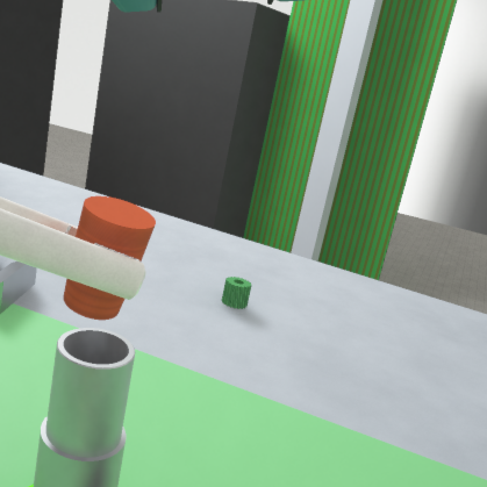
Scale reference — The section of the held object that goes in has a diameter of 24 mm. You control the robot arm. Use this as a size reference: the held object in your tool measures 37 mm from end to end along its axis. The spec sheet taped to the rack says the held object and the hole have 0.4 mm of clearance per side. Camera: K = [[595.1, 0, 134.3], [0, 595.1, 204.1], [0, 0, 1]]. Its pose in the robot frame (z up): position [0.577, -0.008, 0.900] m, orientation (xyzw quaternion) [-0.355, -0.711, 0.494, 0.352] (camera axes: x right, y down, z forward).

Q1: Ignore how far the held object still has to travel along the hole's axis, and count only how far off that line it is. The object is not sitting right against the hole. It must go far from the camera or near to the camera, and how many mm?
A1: Far from the camera, by 5.2 mm.
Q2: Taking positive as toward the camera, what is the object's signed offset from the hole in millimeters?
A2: +5.2 mm
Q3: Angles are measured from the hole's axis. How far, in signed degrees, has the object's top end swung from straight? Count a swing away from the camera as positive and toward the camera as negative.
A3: -4°
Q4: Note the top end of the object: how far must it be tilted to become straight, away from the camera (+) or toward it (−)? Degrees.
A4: 4°
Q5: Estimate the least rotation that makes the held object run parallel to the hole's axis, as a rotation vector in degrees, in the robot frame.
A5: [9, 1, 0]
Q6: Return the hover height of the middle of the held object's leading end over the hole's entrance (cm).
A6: 1.96 cm
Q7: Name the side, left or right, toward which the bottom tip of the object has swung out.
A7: left
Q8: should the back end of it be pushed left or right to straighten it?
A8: left
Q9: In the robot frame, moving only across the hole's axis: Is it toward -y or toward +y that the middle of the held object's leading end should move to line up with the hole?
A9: +y
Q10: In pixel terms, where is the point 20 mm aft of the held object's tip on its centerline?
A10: [106, 254]
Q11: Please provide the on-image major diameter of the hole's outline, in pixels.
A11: 66 px
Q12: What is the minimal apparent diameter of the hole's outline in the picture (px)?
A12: 33 px
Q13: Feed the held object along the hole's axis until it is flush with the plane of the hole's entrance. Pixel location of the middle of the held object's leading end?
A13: [84, 352]
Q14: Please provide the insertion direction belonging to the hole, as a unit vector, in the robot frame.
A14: [0.00, 0.00, -1.00]
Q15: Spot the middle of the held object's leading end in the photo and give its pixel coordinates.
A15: [91, 303]
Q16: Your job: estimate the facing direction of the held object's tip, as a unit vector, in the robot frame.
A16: [0.02, -0.16, -0.99]
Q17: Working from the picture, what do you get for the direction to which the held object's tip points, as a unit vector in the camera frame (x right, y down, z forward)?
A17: [-0.29, 0.90, 0.32]
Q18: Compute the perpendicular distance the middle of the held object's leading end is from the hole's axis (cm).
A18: 0.67 cm
